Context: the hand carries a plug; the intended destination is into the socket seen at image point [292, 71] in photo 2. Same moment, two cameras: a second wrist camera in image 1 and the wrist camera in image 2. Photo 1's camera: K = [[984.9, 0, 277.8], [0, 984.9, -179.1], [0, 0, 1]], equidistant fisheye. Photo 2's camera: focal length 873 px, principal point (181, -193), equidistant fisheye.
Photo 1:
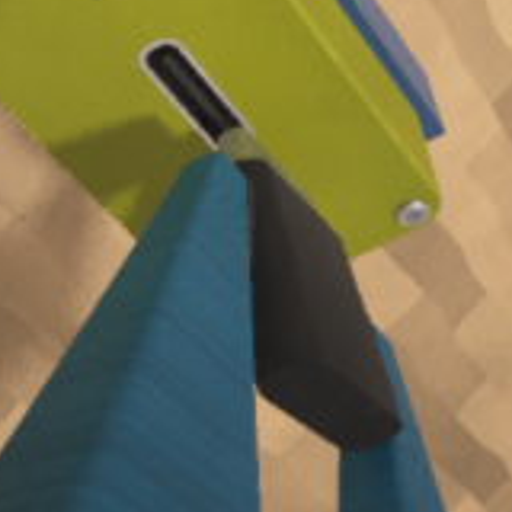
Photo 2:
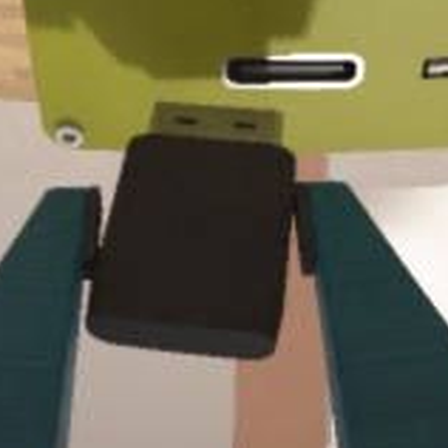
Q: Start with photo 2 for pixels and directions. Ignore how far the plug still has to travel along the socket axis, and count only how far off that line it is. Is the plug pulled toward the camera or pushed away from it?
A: pushed
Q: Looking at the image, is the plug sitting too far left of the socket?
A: Yes
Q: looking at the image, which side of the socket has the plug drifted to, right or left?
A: left
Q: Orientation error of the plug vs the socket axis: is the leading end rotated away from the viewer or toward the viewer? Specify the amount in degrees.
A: 4.7° toward
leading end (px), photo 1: (266, 171)
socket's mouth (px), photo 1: (198, 99)
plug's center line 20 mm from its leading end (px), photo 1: (293, 270)
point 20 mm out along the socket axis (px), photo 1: (199, 189)
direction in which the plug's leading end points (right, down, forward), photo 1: [-0.19, -0.40, 0.90]
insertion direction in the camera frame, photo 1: [-0.07, -0.37, 0.93]
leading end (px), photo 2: (218, 114)
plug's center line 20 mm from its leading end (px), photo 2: (202, 208)
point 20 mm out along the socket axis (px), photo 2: (298, 153)
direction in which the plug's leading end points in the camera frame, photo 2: [0.15, -0.47, 0.87]
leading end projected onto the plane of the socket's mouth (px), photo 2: (219, 87)
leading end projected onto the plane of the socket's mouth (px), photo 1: (263, 141)
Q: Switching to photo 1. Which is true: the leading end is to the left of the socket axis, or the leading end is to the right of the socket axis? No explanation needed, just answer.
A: right
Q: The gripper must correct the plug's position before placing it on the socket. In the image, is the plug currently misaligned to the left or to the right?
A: To the right
